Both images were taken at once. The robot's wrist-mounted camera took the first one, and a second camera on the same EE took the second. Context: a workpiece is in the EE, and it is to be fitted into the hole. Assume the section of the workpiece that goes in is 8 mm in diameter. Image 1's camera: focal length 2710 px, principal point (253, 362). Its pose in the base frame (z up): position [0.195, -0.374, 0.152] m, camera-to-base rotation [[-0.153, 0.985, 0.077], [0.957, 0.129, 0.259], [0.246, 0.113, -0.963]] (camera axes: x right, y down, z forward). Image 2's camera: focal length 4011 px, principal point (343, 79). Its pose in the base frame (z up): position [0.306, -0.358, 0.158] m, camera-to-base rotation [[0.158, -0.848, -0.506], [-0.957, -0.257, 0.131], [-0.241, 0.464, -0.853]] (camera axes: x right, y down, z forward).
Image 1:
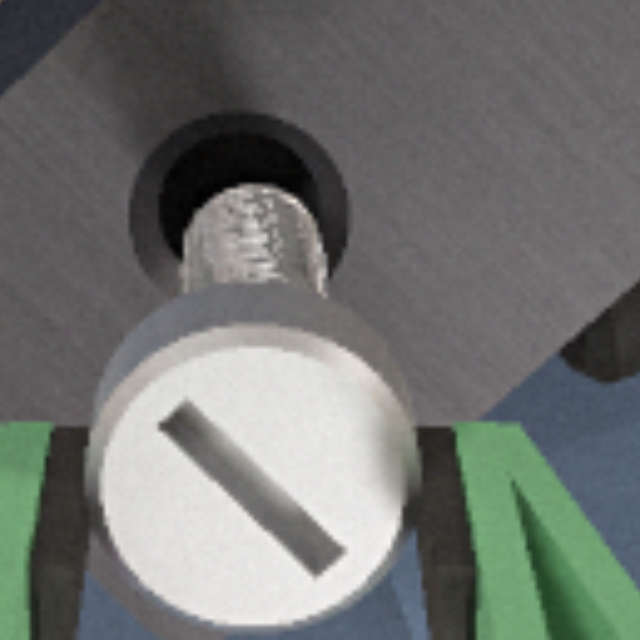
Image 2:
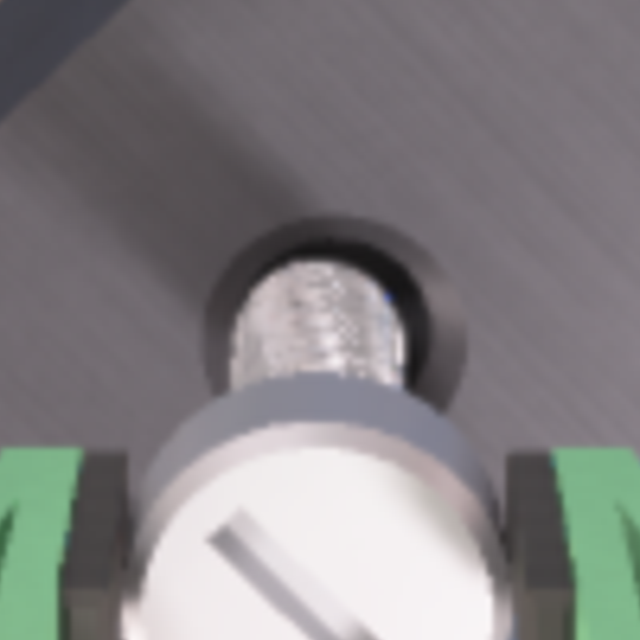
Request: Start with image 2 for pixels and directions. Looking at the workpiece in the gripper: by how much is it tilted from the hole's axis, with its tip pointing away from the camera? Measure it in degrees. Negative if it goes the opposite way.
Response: 0
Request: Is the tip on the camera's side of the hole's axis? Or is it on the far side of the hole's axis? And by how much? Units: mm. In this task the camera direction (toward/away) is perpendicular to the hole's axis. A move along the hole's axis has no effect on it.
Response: 1.0 mm to the camera's side
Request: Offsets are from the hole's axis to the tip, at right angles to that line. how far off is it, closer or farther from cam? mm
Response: closer, 1.0 mm
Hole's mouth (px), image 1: (239, 218)
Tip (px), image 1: (253, 249)
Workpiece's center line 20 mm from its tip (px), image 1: (253, 376)
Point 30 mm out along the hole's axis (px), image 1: (236, 413)
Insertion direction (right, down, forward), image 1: [0.00, -0.35, 0.93]
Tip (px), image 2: (317, 338)
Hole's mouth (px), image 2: (334, 343)
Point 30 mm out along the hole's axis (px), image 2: (336, 576)
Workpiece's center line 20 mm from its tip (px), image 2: (317, 487)
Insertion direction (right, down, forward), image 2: [-0.01, -0.25, 0.97]
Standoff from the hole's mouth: 2.4 mm
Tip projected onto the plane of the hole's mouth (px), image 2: (317, 322)
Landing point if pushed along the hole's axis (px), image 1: (253, 235)
